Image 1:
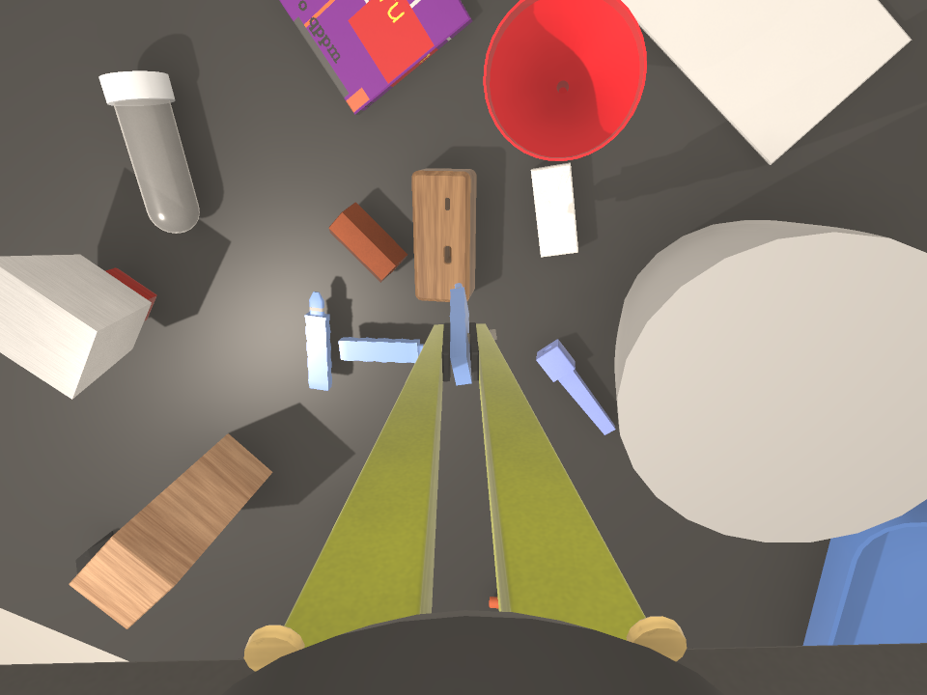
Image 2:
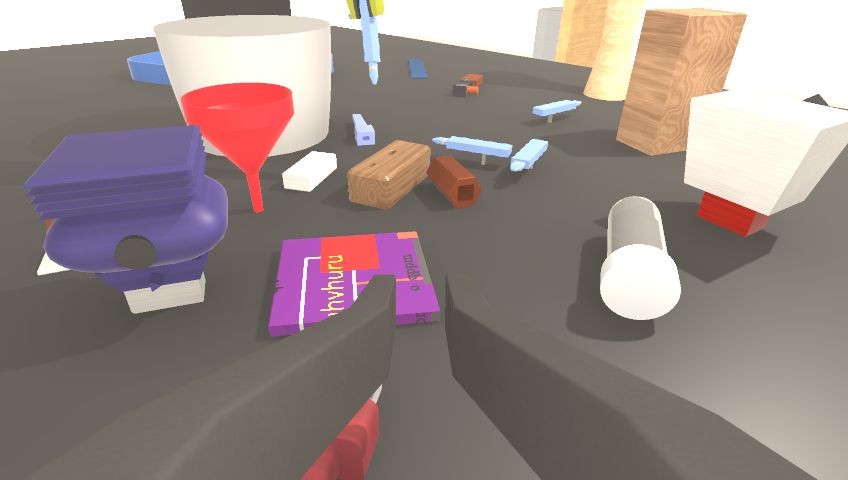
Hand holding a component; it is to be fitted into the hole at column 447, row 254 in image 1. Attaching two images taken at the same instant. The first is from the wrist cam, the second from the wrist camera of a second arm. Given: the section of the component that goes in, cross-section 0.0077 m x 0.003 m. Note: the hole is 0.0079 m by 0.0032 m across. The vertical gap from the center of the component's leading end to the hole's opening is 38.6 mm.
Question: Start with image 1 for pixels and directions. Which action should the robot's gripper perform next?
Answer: Tilt the component's rear end 10.8° left and 12.1° up in the image, pivoting on its tip. Roll it 8.7° clockwise, as seen from its rear end. Shift the component 13 mm left and 4 mm up in the image. Then slide it straight in.
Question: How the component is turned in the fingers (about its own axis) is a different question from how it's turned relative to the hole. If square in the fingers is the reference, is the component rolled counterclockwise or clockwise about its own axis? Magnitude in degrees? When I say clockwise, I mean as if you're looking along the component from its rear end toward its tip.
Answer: Counterclockwise, 8.7°
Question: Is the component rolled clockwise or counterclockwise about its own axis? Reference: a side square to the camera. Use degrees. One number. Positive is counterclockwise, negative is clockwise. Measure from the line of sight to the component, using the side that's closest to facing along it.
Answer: 8.6
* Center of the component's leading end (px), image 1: [459, 286]
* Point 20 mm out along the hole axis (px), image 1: [438, 264]
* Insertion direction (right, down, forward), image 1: [0.17, -0.37, 0.91]
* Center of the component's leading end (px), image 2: [374, 84]
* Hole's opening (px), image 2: [391, 152]
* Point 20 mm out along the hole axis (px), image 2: [391, 120]
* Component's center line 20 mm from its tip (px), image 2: [371, 47]
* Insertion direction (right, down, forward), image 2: [-0.01, 0.86, 0.52]
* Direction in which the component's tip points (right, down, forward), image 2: [0.07, 0.96, 0.26]
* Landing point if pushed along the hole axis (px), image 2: [376, 147]
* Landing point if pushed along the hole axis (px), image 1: [474, 264]
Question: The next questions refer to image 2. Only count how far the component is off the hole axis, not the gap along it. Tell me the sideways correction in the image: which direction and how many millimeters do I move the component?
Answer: Right, 9 mm
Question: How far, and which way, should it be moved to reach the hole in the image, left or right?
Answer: 9 mm right
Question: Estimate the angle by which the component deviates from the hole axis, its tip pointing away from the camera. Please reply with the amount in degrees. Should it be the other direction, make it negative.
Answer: -16.0
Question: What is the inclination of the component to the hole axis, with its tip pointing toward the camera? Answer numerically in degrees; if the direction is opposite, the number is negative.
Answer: 16.0
